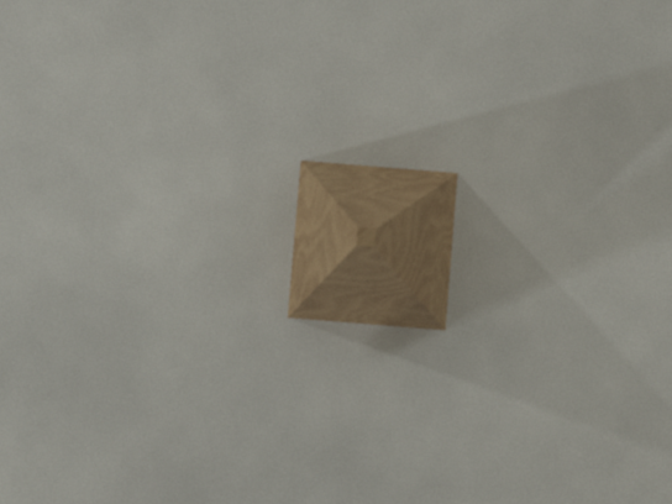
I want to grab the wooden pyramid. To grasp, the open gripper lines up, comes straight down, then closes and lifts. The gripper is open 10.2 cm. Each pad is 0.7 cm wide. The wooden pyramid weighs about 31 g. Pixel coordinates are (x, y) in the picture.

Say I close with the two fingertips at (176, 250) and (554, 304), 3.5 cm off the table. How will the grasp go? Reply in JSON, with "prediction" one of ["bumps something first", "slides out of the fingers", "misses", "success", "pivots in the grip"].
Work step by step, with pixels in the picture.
Way in: clear.
The fingers overlap it by 1.1 cm from their tips.
Width at the pads: 2.0 cm
Once gripped, the pads press on it about 25° from head-on.
Weight: about 31 g
Center of mass: (371, 243), 0.8 cm horizontally from the middle of where it's gripped
The pads can hold that.
Answer: {"prediction": "success"}
